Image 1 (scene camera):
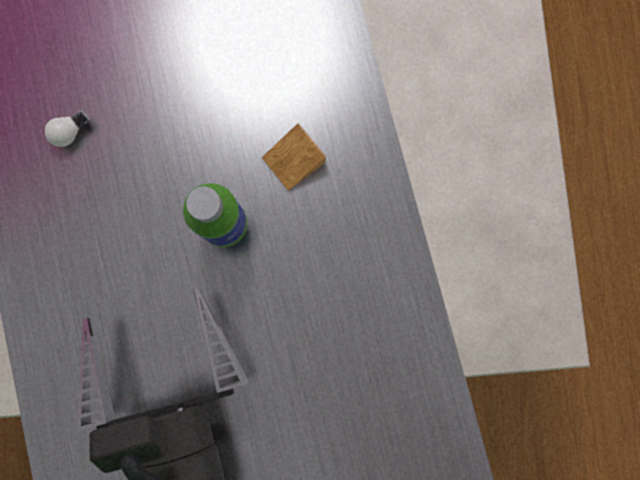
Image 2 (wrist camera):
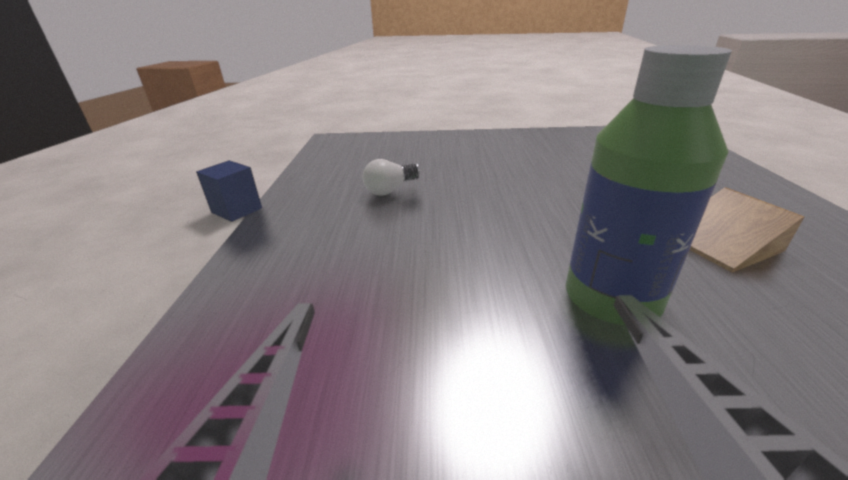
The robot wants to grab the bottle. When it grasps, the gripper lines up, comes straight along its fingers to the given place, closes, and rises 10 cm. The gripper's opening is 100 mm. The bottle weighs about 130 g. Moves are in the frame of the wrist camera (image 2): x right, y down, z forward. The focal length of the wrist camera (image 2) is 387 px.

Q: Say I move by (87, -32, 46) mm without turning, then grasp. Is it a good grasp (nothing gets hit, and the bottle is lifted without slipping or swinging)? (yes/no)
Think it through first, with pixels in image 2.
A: Open fingertips: (534, 219) and (757, 213)
Their height above the table: 50 mm
Way in: clear.
The fingers overlap it by 18 mm from their tips.
Width at the pads: 46 mm
Once gripped, the pads press on it about 15° from head-on.
Weight: about 130 g
Center of mass: (638, 209)
The pads can hold that.
Answer: yes

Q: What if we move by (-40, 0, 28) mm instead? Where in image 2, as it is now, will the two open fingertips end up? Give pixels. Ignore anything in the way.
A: (236, 295) and (481, 289)

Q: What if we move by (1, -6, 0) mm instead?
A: (315, 290) and (616, 282)

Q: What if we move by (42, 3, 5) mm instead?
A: (439, 313) and (729, 306)

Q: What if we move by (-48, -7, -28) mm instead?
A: (101, 299) and (483, 289)

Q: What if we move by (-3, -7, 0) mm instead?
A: (304, 287) and (604, 279)

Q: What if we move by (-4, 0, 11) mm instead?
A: (311, 302) and (587, 295)

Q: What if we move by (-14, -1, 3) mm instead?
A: (275, 303) and (568, 296)

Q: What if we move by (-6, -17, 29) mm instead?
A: (319, 252) and (565, 246)
